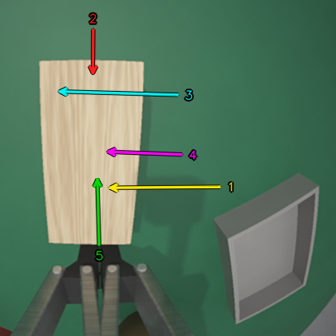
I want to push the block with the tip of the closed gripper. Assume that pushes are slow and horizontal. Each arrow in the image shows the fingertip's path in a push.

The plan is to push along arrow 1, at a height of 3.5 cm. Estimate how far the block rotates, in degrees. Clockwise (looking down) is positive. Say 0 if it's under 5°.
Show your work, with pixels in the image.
The push goes from (219, 186) to (110, 187).
In the image, it goes mostly left.
The center of mass is at (91, 150). Projected to the push's height, it's at (90, 160).
The push's line passes below the center of mass.
Pushing left, below the center of mass, turns it clockwise.
Answer: 12
